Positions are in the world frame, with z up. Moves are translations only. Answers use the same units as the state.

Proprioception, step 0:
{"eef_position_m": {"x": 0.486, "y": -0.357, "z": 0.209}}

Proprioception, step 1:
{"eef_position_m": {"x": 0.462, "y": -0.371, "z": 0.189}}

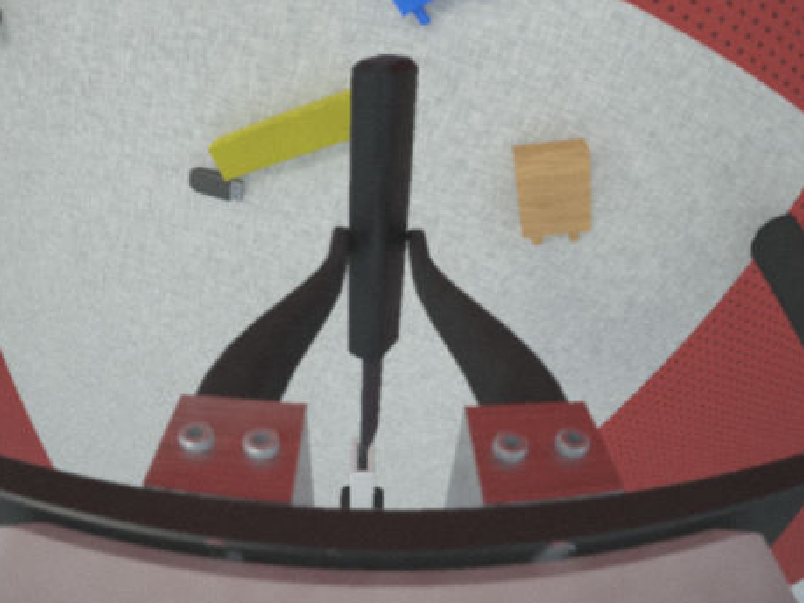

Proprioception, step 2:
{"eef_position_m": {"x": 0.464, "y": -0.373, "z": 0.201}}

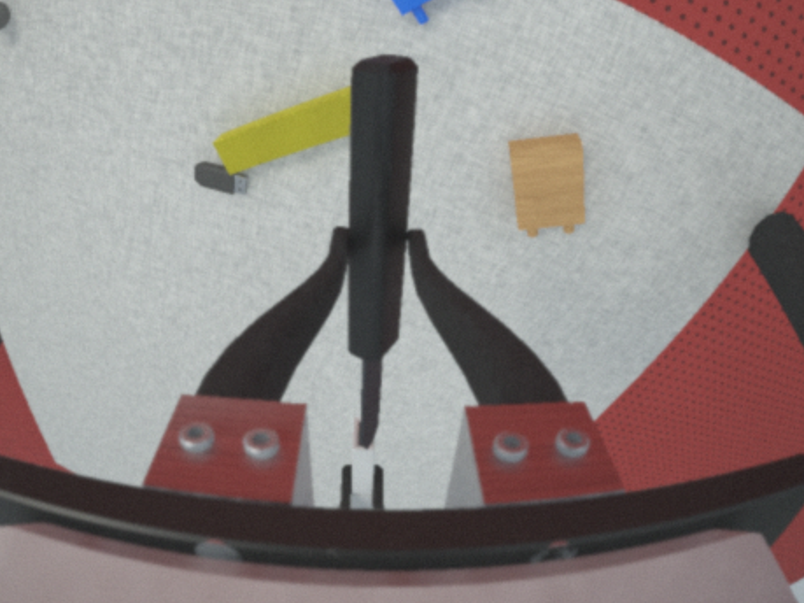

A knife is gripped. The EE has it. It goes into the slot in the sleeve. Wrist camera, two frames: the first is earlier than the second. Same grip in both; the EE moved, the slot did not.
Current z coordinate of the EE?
0.201 m
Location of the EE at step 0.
{"x": 0.486, "y": -0.357, "z": 0.209}
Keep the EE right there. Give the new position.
{"x": 0.464, "y": -0.373, "z": 0.201}
